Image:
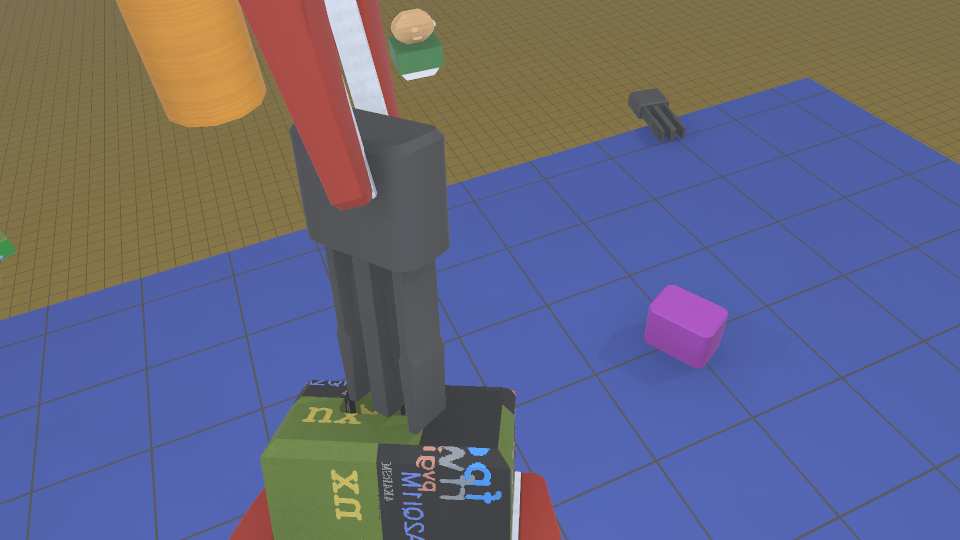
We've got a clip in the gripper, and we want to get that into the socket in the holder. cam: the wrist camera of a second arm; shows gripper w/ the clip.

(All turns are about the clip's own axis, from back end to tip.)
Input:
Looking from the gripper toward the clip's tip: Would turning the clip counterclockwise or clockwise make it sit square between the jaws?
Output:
counterclockwise
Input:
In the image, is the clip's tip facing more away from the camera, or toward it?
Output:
away
